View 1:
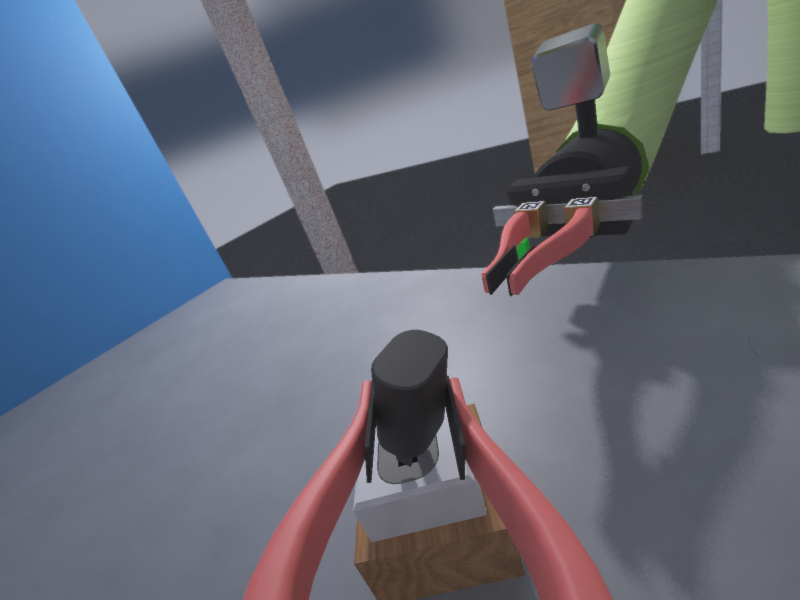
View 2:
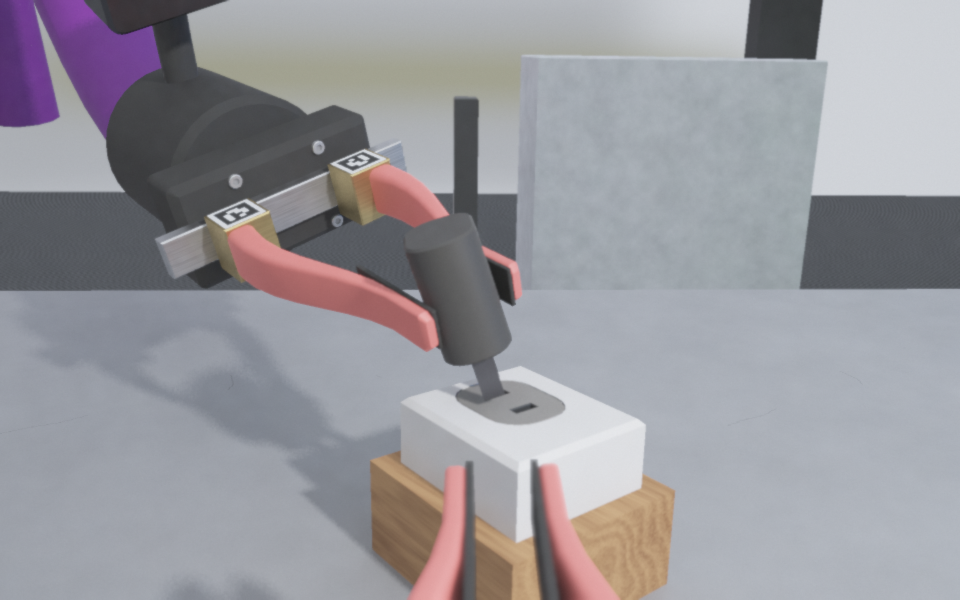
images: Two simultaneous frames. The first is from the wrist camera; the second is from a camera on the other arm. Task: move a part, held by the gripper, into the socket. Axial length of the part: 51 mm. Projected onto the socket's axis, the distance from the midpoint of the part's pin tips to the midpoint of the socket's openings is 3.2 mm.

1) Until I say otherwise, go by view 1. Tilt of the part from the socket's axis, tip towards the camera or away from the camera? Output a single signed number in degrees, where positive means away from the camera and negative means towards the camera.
13
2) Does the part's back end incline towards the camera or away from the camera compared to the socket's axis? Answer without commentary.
Towards
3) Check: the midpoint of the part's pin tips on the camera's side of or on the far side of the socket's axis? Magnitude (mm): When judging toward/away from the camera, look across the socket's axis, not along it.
5.3 mm to the camera's side
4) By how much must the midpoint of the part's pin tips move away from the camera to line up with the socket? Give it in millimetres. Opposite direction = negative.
5.3
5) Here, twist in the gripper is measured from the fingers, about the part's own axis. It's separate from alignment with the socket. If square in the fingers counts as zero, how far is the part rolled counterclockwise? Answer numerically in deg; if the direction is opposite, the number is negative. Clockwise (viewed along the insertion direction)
-31
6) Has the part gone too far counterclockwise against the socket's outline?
No
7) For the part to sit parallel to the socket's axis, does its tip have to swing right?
Yes
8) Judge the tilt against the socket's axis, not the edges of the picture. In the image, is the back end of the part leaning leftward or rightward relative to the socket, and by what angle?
Rightward, 14°
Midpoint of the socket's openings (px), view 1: [407, 448]
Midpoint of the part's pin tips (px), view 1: [412, 450]
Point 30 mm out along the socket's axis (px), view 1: [382, 394]
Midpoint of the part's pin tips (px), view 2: [492, 388]
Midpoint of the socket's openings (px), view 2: [509, 401]
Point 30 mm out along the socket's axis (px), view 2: [512, 303]
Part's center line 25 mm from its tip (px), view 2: [466, 313]
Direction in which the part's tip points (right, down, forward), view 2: [0.30, 0.89, 0.33]
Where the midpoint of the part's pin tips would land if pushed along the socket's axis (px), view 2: [492, 398]
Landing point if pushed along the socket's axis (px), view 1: [414, 455]
